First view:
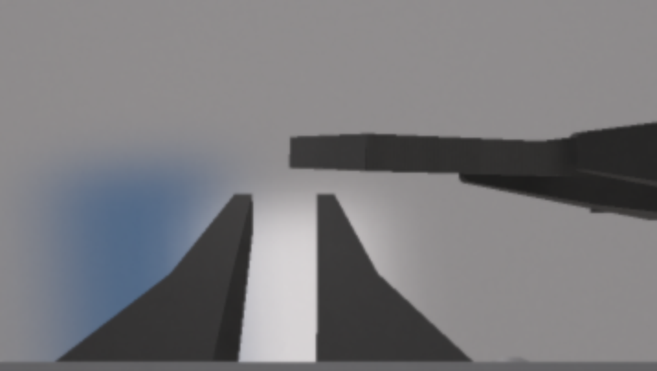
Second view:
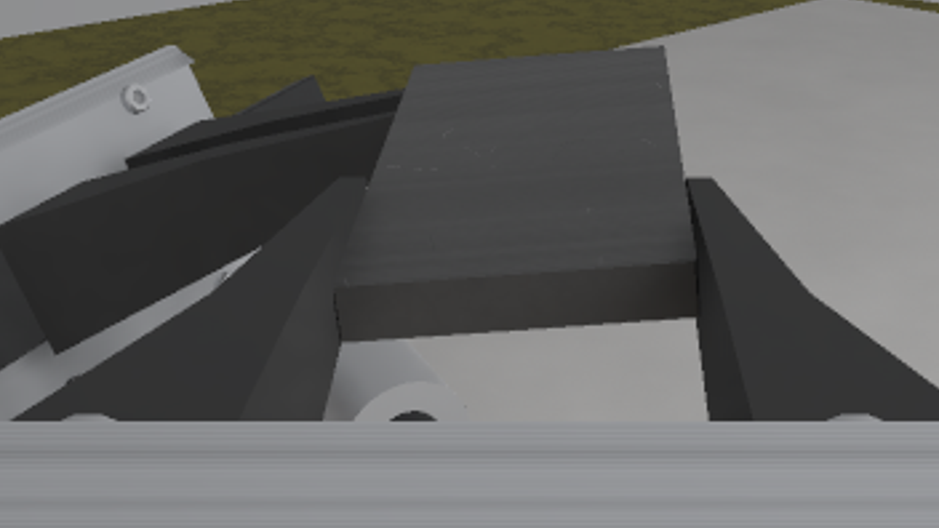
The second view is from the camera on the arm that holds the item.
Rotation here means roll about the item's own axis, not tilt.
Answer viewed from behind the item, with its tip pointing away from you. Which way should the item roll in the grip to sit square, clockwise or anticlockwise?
clockwise
